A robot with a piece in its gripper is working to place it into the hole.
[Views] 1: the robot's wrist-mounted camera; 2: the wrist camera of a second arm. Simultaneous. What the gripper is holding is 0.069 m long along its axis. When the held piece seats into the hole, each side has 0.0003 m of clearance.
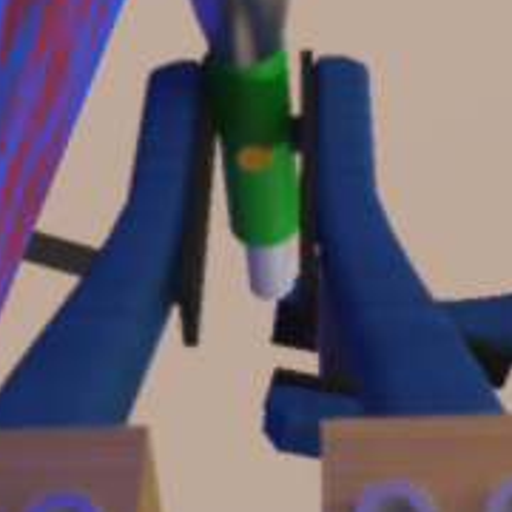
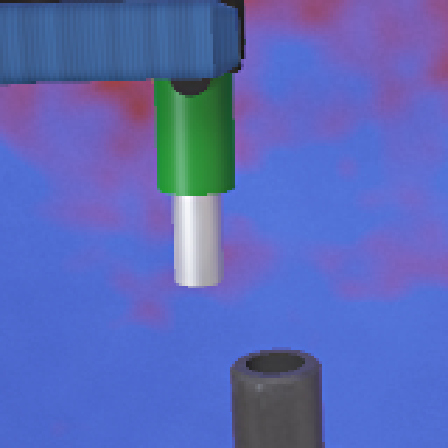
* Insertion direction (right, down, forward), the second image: [0.02, 0.98, 0.22]
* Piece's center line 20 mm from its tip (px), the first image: (256, 134)
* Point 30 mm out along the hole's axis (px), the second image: (261, 25)
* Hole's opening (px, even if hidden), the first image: (350, 265)
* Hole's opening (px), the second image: (275, 362)
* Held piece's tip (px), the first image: (271, 283)
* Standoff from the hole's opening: 5.5 mm
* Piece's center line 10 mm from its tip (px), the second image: (196, 176)
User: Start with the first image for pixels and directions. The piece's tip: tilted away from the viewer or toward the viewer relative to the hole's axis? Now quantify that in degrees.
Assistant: 1° toward
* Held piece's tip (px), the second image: (199, 280)
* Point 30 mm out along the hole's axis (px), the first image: (342, 51)
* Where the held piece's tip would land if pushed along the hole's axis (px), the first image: (274, 320)
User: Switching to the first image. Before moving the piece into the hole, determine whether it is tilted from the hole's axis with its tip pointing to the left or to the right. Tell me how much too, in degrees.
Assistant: 1° right
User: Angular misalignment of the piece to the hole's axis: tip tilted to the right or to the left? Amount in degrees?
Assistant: 1° right
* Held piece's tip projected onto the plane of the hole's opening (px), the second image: (202, 336)
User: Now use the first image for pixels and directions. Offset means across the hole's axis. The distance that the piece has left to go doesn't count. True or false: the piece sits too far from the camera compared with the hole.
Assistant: False
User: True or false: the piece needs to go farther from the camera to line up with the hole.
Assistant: True
